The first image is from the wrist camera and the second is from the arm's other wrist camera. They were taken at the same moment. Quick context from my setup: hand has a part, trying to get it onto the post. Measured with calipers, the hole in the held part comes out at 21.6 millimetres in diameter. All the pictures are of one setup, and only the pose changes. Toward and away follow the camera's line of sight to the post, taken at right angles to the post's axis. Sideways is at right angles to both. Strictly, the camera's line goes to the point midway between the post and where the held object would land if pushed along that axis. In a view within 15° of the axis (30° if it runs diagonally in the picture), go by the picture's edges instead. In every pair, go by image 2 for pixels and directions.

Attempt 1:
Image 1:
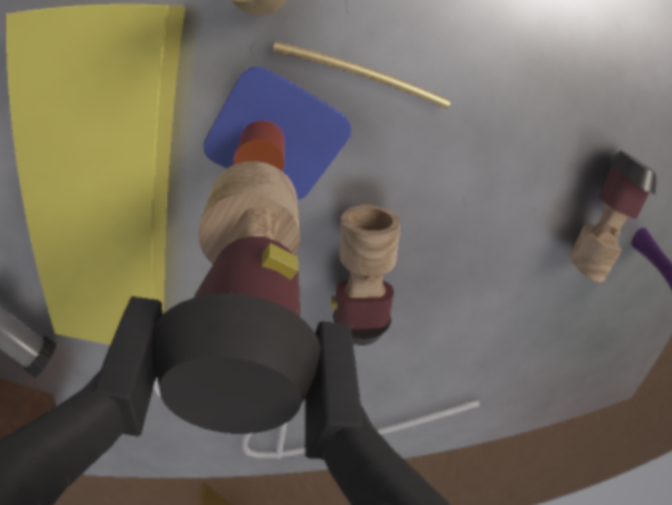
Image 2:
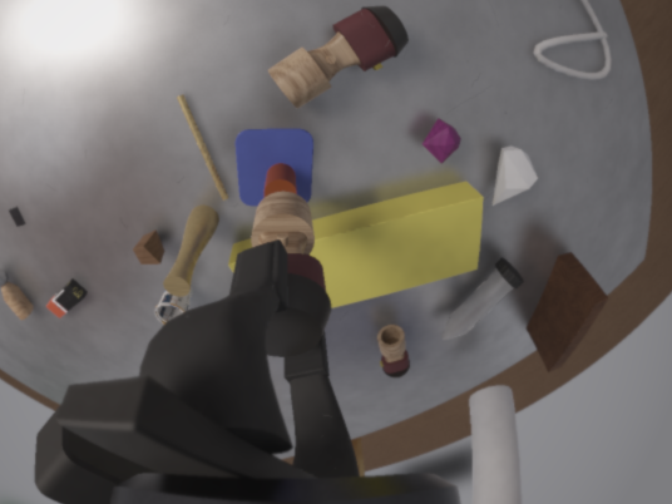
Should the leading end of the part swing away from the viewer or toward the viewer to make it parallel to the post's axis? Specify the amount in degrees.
toward, 1°
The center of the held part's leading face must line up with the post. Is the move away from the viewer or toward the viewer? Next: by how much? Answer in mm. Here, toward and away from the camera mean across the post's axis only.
away, 1 mm
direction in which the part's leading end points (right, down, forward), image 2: [0.00, -0.65, 0.76]

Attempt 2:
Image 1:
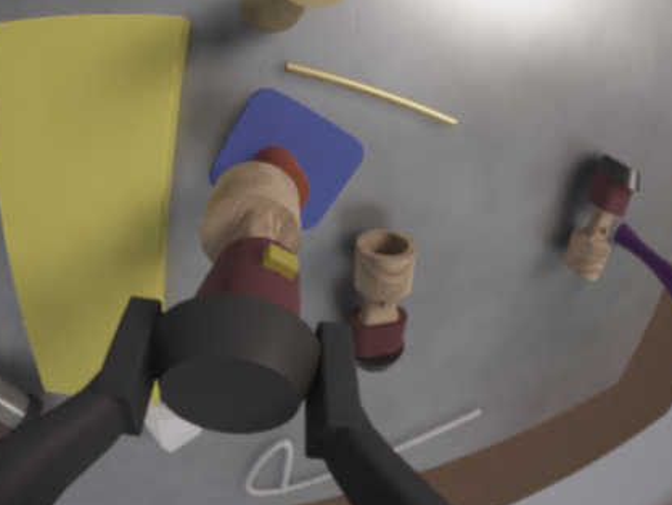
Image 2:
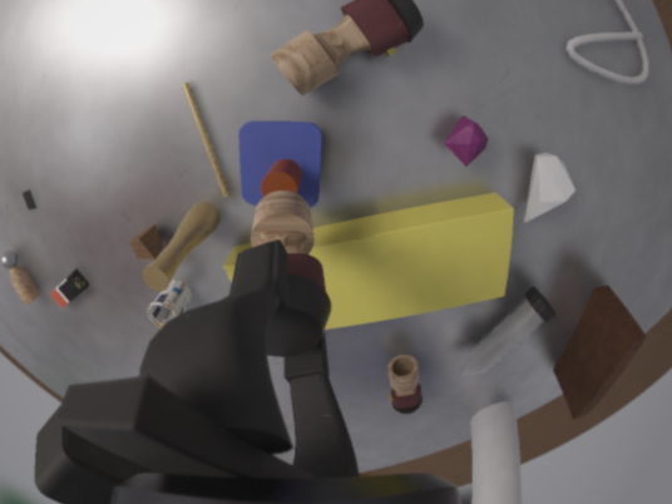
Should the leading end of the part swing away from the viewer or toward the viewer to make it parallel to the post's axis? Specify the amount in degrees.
away, 2°
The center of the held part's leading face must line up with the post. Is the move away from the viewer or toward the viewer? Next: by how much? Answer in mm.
toward, 8 mm
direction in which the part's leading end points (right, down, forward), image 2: [0.00, -0.65, 0.76]

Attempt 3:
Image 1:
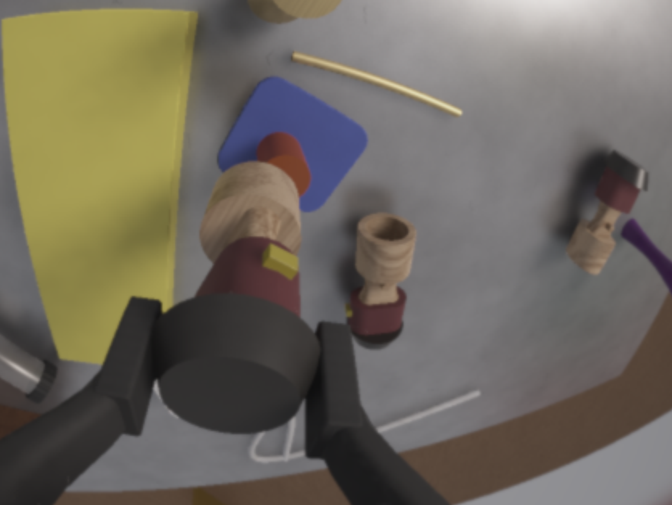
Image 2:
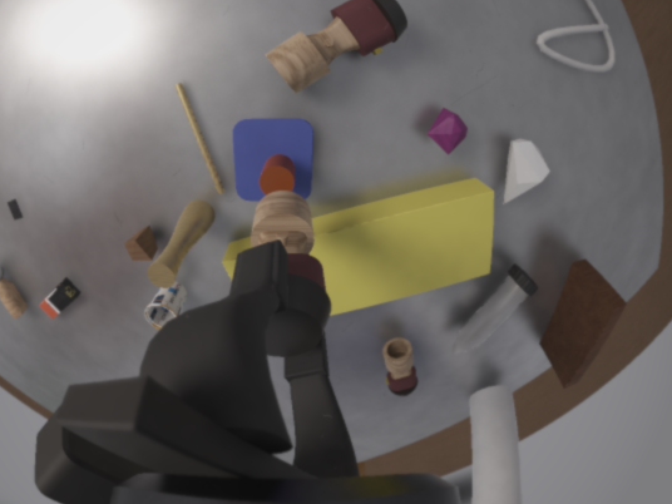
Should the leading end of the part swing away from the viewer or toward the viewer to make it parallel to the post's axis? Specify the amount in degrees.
away, 4°
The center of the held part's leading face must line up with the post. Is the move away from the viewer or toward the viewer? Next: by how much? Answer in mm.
toward, 10 mm
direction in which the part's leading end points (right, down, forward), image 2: [0.00, -0.65, 0.76]

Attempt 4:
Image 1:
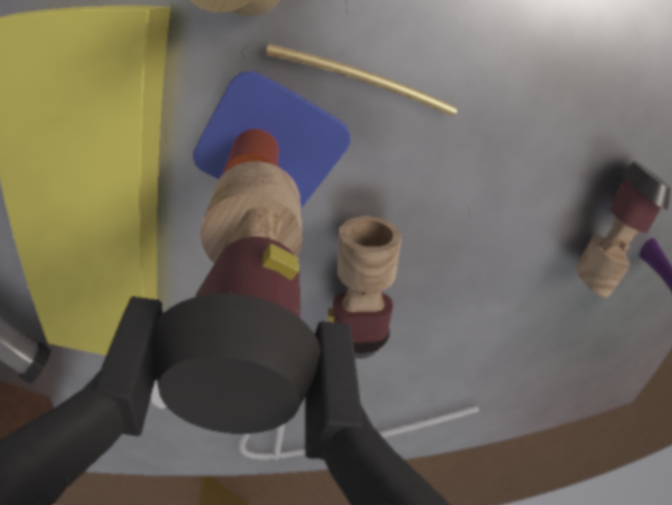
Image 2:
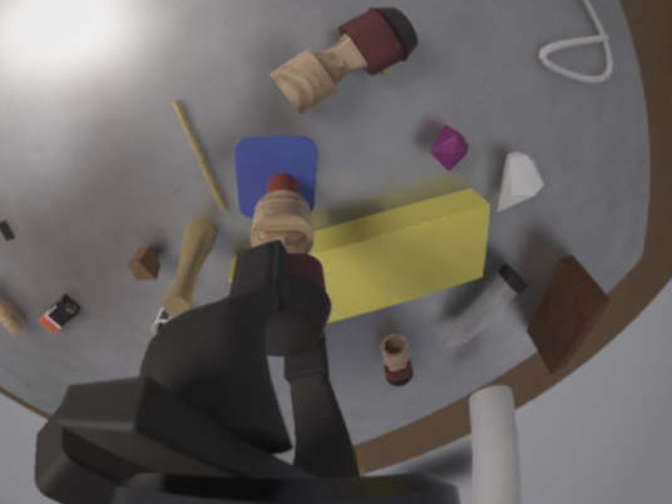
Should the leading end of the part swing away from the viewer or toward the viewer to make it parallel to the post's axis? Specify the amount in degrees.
away, 1°
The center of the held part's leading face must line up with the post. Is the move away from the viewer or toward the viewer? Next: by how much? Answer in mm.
away, 3 mm
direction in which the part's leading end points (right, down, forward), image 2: [0.00, -0.66, 0.75]

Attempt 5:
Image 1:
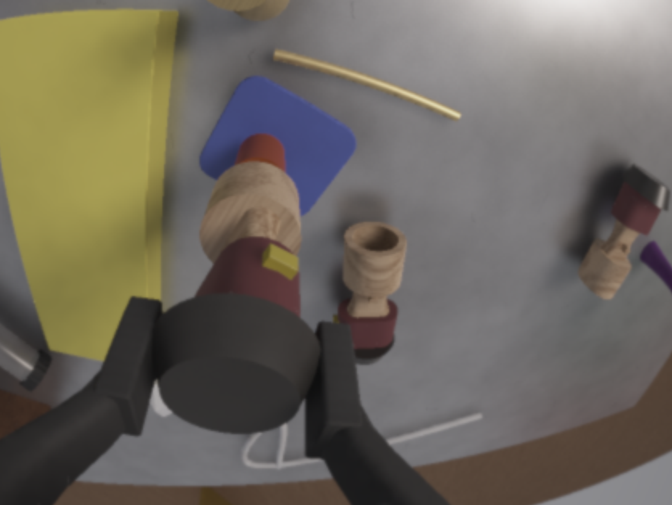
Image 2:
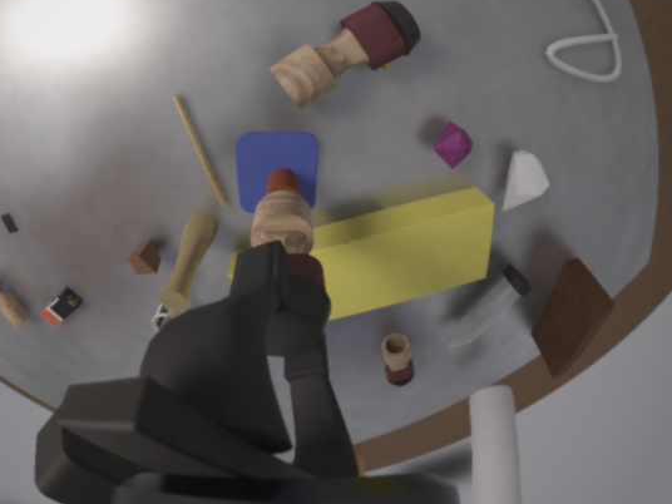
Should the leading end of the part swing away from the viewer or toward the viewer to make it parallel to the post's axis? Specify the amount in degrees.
0°
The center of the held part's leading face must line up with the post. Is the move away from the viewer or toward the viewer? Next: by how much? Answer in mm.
0 mm
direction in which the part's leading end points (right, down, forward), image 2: [0.00, -0.65, 0.76]

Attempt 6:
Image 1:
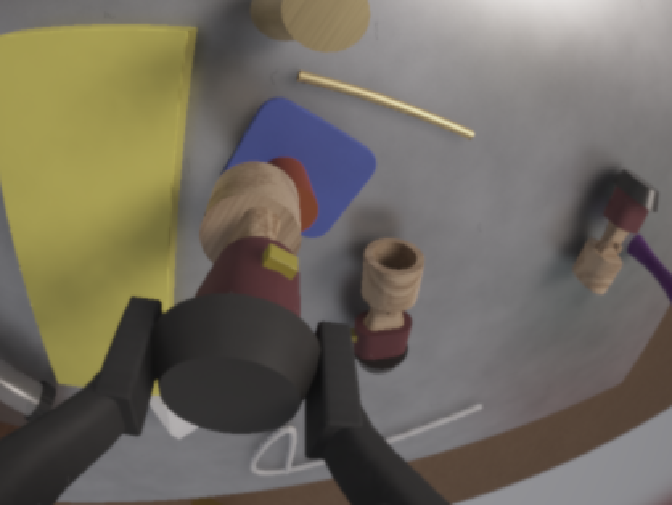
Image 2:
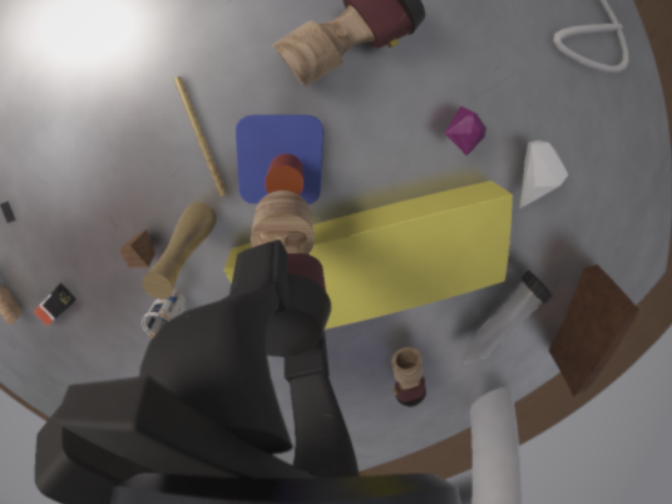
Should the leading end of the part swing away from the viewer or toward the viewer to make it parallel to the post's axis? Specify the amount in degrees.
away, 5°
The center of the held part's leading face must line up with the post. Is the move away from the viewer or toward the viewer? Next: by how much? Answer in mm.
toward, 15 mm
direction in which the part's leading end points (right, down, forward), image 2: [0.00, -0.65, 0.76]
